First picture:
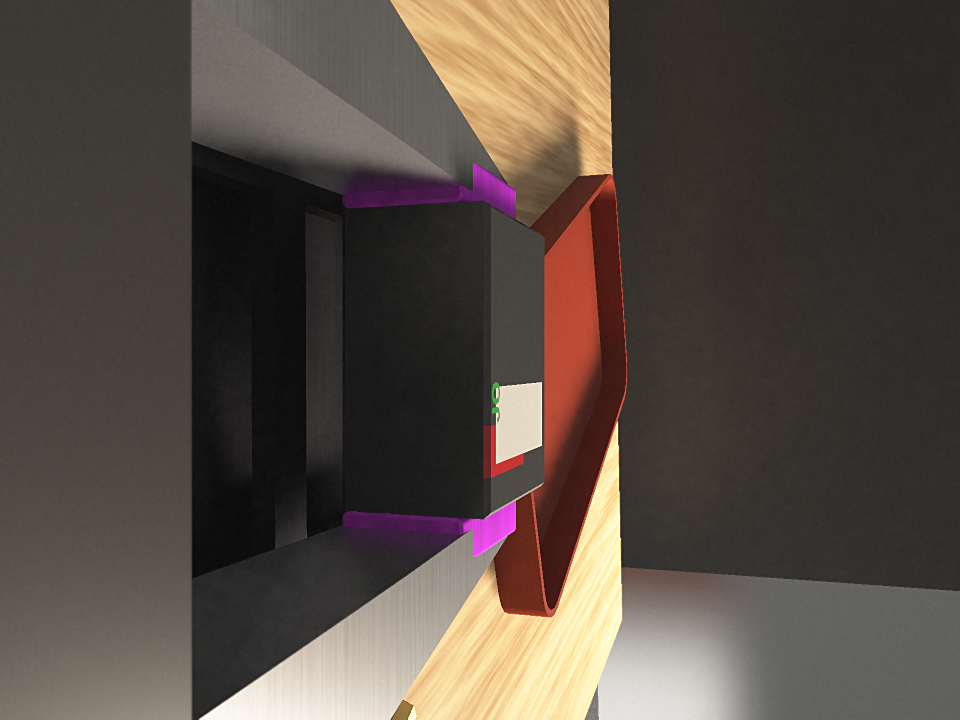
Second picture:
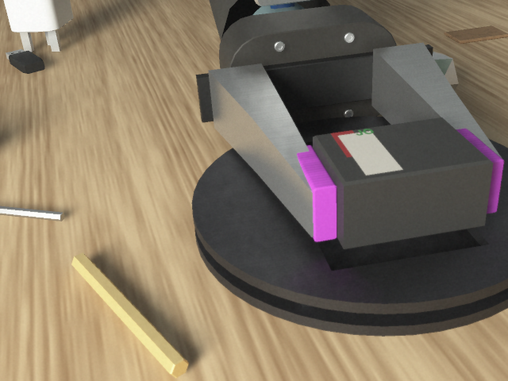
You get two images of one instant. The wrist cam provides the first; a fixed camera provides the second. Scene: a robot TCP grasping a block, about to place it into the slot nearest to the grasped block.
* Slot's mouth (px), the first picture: [363, 371]
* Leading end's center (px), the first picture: [386, 360]
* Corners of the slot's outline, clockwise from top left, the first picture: [305, 203], [407, 239], [408, 501], [306, 543]
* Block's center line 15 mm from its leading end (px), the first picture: [463, 360]
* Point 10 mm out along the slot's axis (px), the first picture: [413, 371]
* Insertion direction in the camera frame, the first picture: [-0.95, 0.00, 0.31]
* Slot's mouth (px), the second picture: [388, 223]
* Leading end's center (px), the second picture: [394, 211]
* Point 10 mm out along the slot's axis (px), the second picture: [389, 199]
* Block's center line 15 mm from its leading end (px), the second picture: [396, 174]
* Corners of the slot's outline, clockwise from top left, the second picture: [299, 205], [435, 184], [489, 244], [331, 270]
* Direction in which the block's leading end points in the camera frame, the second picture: [0.07, 0.86, 0.51]
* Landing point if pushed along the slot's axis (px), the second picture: [394, 222]
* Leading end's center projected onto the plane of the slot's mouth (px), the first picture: [363, 360]

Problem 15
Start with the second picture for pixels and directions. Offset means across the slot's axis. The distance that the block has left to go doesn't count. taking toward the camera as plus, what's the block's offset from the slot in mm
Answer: -1.0 mm

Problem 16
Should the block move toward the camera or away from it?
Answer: toward
